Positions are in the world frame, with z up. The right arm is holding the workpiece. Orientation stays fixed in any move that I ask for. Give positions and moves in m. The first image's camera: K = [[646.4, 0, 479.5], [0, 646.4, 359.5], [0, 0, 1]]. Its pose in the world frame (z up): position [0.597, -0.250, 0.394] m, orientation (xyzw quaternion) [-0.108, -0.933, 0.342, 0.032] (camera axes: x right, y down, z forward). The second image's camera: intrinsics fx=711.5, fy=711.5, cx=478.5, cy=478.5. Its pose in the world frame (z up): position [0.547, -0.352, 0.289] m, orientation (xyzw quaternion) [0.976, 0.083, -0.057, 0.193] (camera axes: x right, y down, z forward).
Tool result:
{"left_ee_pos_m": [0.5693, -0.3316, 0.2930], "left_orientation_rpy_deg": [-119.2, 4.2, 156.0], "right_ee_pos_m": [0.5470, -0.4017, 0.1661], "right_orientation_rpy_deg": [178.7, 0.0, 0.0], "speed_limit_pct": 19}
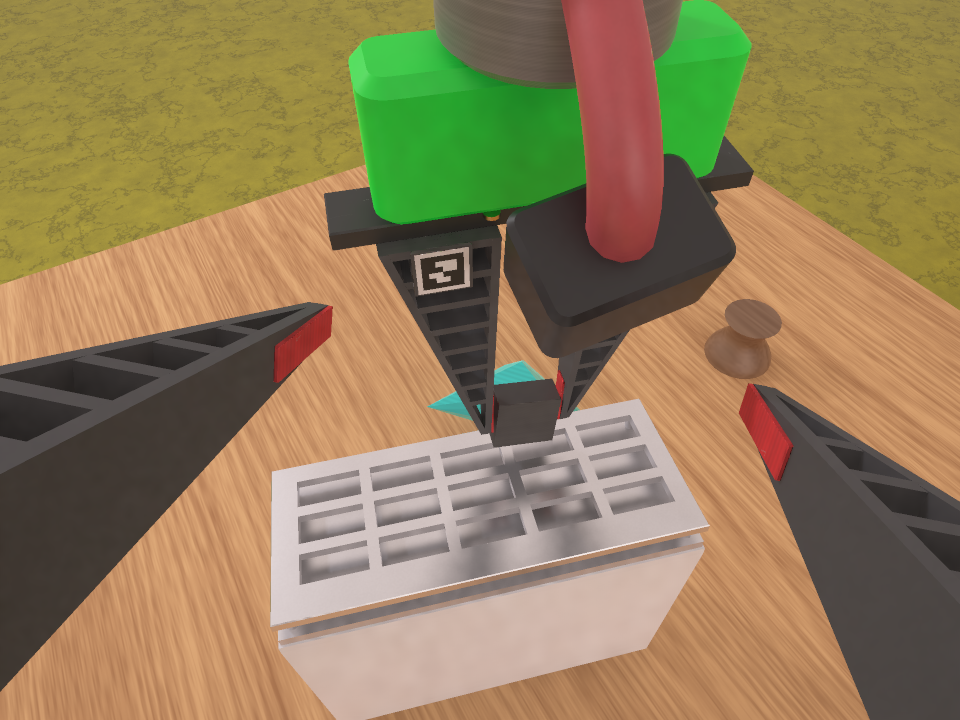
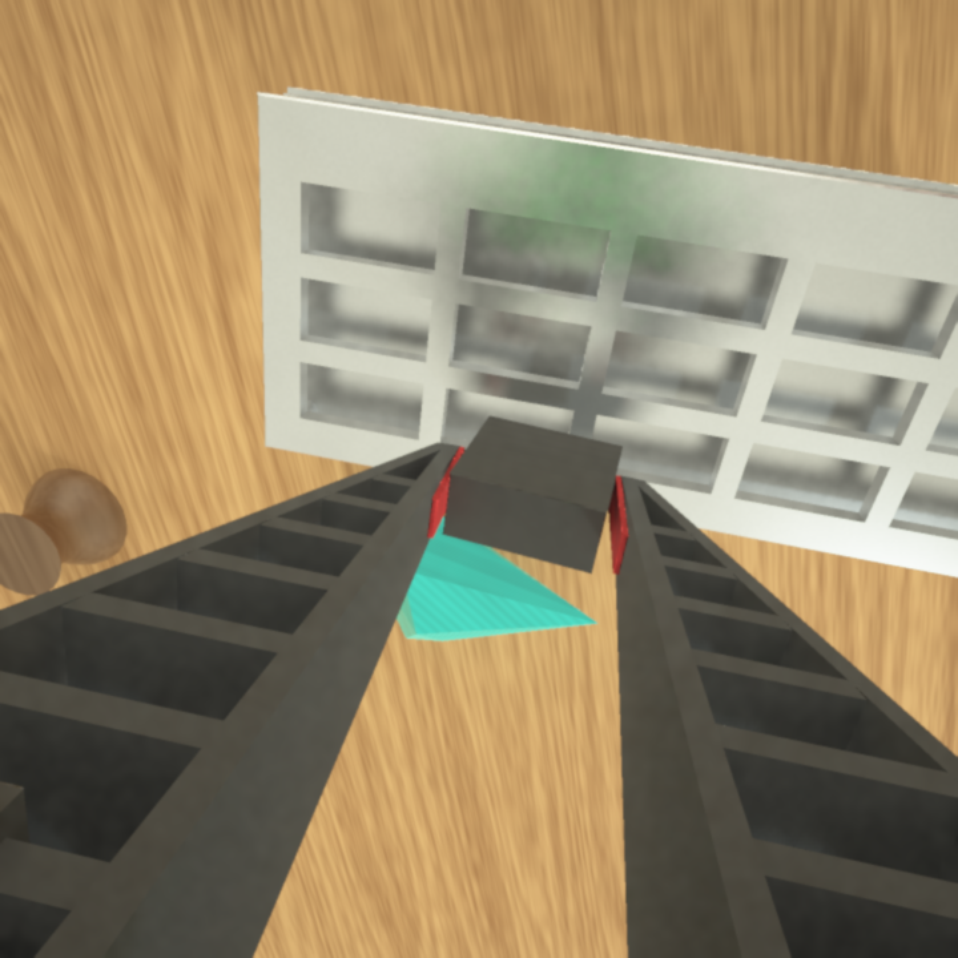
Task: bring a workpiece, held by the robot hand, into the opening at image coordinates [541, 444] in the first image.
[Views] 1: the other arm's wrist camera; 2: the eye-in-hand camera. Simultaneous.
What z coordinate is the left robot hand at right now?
0.2930
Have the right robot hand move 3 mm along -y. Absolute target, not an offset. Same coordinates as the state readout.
[0.5470, -0.4047, 0.1661]
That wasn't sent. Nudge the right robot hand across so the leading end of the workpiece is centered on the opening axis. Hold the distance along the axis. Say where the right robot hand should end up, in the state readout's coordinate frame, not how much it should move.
[0.5367, -0.4021, 0.1661]
